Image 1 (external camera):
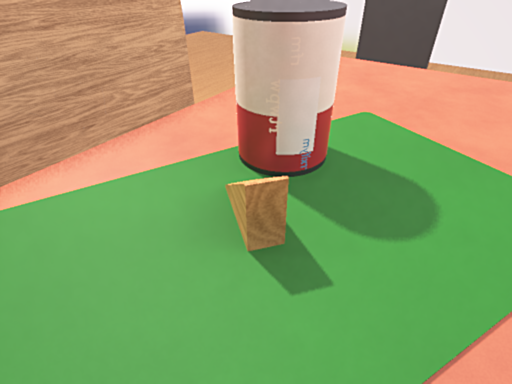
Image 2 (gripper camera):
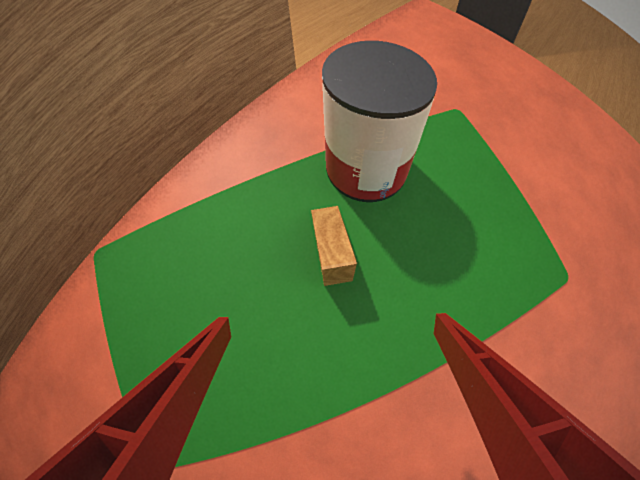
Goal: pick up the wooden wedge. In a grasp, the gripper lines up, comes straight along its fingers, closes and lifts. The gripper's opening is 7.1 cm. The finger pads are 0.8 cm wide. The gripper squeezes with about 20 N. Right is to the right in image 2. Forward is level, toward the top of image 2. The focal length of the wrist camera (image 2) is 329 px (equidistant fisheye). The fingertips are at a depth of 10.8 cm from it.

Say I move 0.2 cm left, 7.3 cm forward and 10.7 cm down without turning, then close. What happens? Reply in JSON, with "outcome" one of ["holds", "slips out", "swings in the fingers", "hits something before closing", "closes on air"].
{"outcome": "holds"}

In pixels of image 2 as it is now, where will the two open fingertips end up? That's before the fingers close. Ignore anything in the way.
(279, 240) and (378, 238)

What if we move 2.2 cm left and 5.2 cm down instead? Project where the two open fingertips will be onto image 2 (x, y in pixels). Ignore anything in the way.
(219, 336) and (359, 337)

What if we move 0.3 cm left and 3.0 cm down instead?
(243, 334) and (407, 332)

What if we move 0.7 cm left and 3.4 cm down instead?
(237, 334) and (396, 333)

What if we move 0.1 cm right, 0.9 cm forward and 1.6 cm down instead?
(246, 310) and (424, 306)
